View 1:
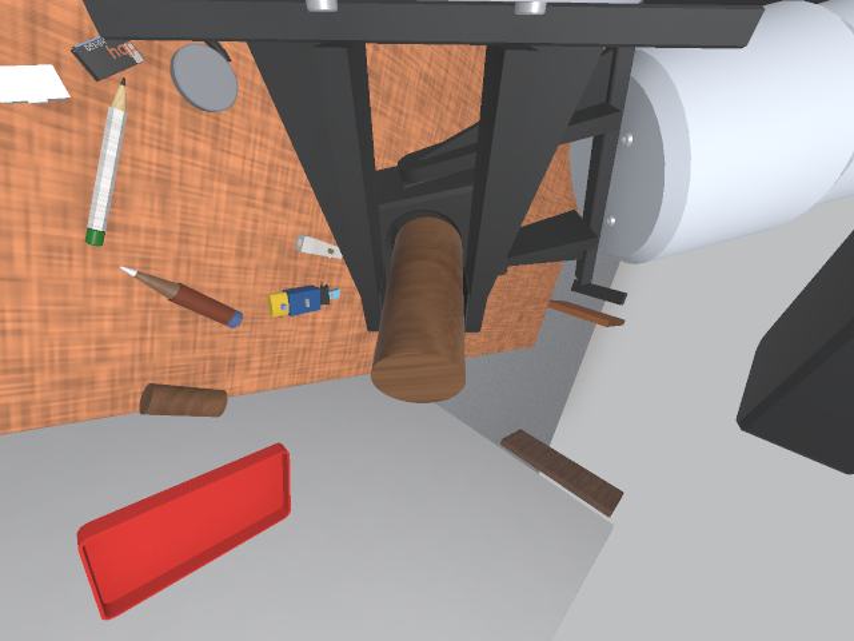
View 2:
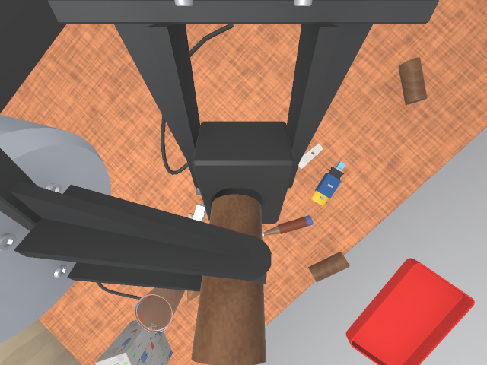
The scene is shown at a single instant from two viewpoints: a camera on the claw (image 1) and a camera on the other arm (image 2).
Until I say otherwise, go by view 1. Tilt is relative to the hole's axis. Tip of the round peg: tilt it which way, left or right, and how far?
3° to the left
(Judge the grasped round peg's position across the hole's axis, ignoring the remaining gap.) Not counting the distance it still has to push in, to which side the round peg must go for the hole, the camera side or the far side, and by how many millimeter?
To the far side, 1.3 mm.
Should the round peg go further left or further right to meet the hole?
left
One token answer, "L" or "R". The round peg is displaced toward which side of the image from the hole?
R
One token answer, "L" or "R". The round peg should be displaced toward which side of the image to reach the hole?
L
